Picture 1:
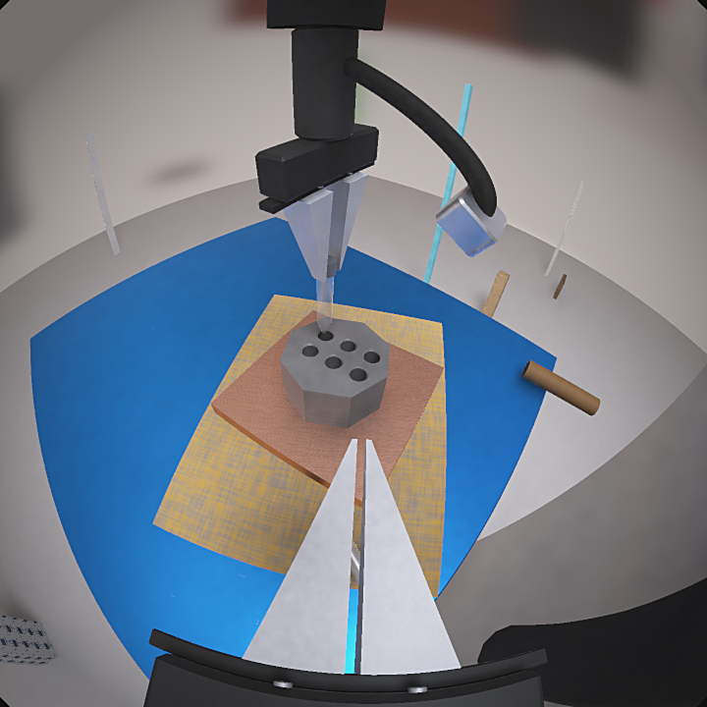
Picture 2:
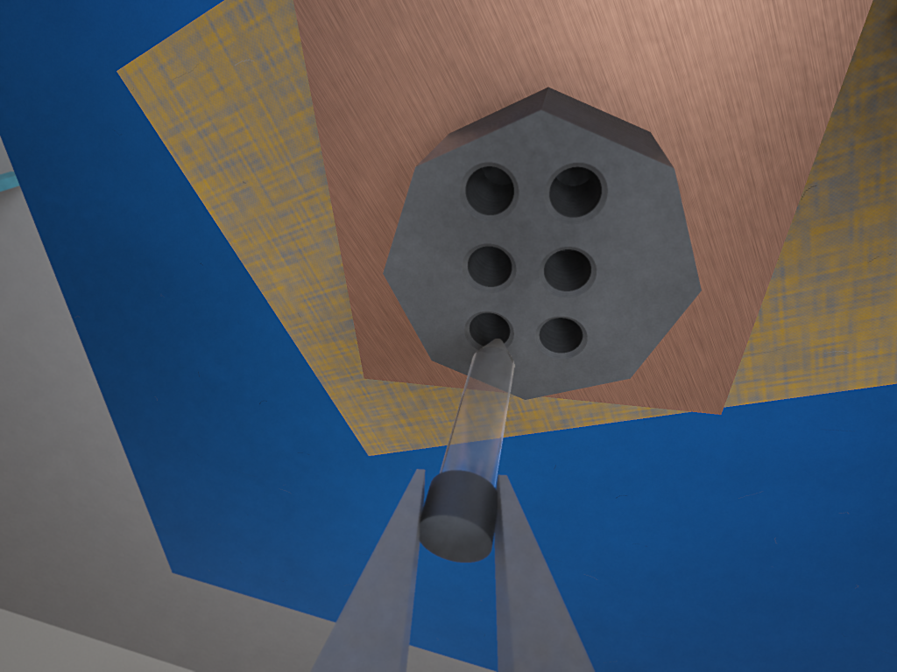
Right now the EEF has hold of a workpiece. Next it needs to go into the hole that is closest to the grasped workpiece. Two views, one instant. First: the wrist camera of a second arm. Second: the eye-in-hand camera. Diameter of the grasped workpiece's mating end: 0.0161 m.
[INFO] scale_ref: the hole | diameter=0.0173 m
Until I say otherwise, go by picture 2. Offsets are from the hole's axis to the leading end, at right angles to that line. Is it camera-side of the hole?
Yes.
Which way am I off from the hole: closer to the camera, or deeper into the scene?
Closer to the camera.
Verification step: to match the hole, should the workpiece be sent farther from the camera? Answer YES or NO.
YES
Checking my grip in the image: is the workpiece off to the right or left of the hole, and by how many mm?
Right, 4.5 mm
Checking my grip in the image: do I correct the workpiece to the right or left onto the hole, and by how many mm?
Left, 4.5 mm
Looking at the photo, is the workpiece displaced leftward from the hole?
No
